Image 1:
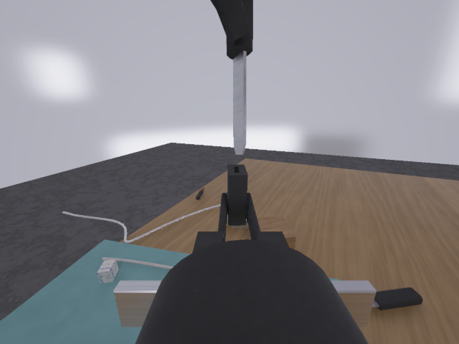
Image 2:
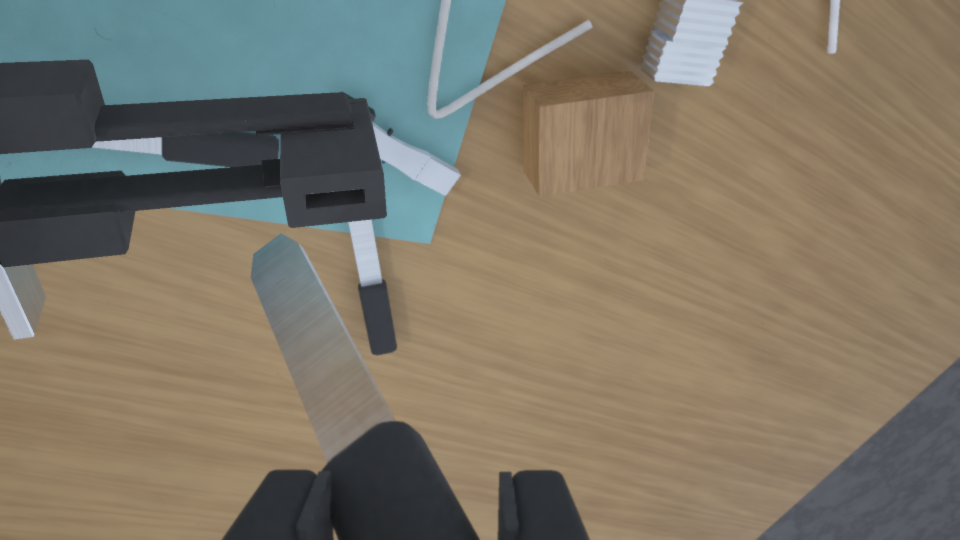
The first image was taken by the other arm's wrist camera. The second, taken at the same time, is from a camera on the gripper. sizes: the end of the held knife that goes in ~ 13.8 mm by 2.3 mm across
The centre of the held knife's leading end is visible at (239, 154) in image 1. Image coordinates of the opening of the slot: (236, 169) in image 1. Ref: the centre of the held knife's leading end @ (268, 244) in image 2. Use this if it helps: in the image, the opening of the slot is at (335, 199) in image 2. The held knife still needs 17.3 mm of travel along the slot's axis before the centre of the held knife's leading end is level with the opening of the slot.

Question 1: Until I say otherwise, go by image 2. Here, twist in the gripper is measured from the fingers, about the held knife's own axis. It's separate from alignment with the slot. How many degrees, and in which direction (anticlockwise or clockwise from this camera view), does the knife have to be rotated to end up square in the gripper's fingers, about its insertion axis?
28°, clockwise

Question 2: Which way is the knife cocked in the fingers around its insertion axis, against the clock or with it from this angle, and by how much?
Against the clock, 28°

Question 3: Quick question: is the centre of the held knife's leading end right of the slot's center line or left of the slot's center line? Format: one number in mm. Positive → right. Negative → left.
-17.1

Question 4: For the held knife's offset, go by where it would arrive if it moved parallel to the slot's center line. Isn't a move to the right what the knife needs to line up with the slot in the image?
Yes

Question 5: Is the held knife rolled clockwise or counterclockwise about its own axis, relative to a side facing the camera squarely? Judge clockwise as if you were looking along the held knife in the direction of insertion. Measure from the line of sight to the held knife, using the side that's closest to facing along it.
Counterclockwise

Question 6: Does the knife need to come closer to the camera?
Yes.

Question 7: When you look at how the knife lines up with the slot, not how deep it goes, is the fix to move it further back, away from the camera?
No

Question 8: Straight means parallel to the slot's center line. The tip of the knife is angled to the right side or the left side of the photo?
It is angled to the left side.

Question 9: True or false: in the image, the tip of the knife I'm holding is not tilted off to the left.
False

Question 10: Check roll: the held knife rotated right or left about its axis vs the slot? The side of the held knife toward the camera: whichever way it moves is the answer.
Left

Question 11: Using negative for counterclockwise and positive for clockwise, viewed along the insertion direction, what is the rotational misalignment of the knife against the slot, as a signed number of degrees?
-28°

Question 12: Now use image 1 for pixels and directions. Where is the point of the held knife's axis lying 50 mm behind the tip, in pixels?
(239, 84)

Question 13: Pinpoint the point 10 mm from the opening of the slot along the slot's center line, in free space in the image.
(237, 158)

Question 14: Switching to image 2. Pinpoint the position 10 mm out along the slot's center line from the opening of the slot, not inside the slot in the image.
(337, 219)

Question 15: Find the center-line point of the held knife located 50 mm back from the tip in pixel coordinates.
(333, 380)

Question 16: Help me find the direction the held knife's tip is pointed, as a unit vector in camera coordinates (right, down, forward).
[-0.46, -0.56, 0.69]

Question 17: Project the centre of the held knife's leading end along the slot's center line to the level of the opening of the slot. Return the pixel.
(269, 207)

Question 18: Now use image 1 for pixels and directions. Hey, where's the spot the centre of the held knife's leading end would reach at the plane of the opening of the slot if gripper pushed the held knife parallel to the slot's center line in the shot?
(239, 176)
